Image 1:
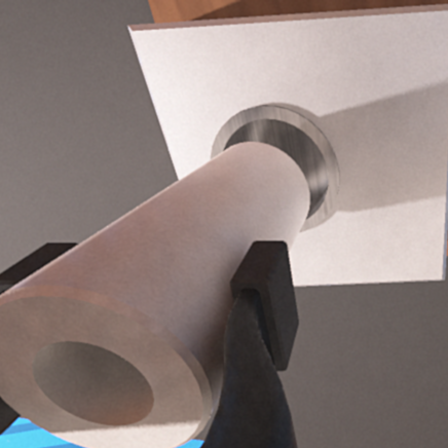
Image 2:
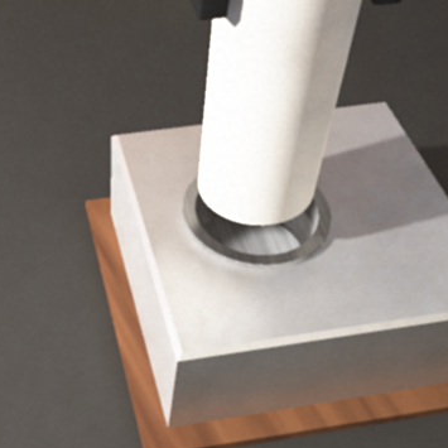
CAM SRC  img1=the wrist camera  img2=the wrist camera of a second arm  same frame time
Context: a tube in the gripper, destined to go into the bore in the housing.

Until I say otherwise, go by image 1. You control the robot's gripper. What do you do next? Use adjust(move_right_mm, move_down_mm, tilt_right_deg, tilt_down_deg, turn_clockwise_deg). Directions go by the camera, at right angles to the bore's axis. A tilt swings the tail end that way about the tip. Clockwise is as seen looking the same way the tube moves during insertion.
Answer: adjust(2.8, -2.3, 1, 2, 0)
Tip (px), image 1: (260, 194)
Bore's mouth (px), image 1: (275, 176)
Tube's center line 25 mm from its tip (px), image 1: (236, 222)
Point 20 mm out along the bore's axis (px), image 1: (262, 195)
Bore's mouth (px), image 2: (256, 209)
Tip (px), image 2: (255, 185)
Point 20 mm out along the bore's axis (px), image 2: (267, 159)
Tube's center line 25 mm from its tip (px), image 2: (267, 114)
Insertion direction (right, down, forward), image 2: [0.01, 0.60, 0.80]
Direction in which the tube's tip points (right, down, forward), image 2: [0.04, 0.62, 0.78]
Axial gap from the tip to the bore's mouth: 12.6 mm
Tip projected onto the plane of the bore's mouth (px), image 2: (249, 215)
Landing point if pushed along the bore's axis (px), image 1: (268, 182)
